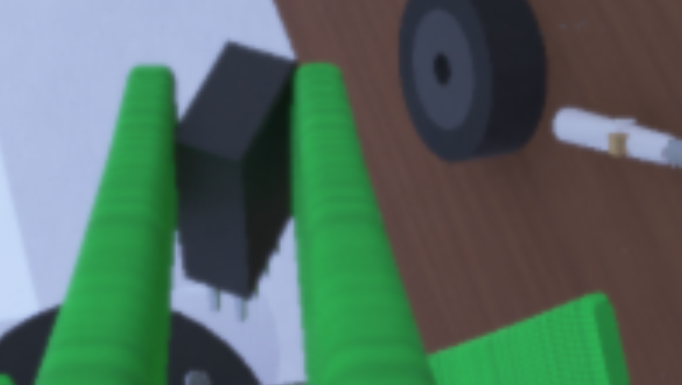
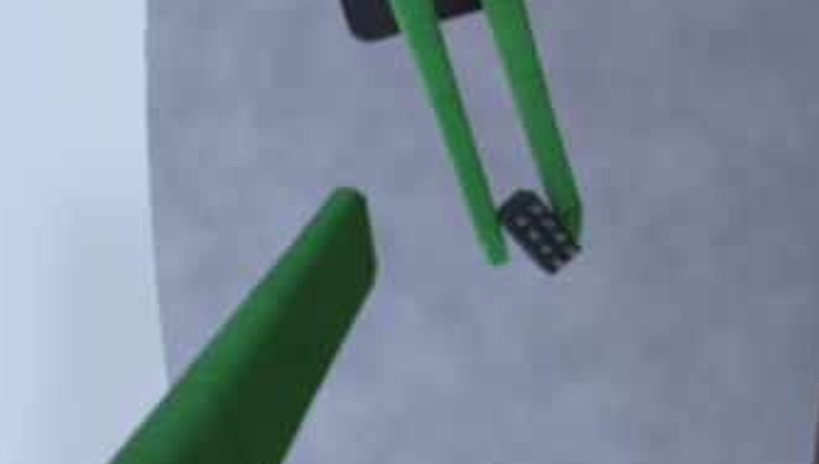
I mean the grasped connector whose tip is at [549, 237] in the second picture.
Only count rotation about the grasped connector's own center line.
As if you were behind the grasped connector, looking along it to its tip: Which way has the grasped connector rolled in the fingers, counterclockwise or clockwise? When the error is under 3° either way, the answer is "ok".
Clockwise
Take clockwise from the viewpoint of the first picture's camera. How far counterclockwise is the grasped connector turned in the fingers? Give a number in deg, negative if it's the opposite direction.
-23.9
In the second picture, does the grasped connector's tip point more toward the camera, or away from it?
Toward
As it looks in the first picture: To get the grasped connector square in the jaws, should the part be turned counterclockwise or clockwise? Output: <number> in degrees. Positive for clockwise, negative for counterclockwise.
-23.9
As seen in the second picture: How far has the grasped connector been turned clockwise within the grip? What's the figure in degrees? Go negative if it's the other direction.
-23.9
